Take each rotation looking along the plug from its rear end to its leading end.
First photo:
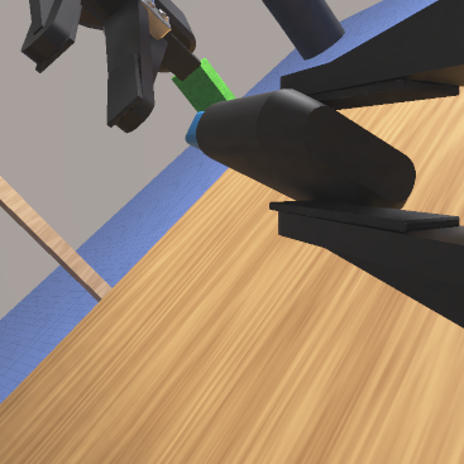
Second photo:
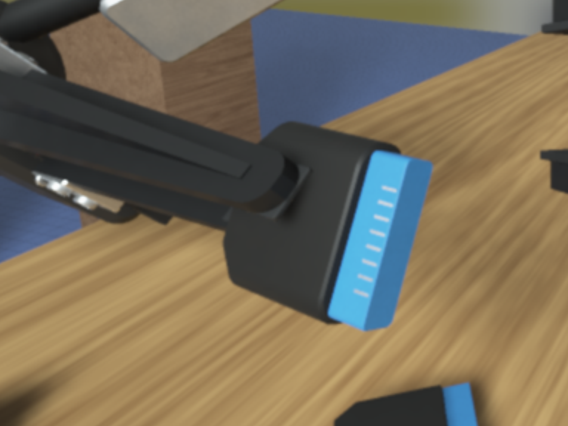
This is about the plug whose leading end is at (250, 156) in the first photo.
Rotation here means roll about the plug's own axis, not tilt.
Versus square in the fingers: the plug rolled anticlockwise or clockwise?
Clockwise

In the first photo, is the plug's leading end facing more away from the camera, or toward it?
Away

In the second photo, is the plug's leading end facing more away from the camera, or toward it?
Toward
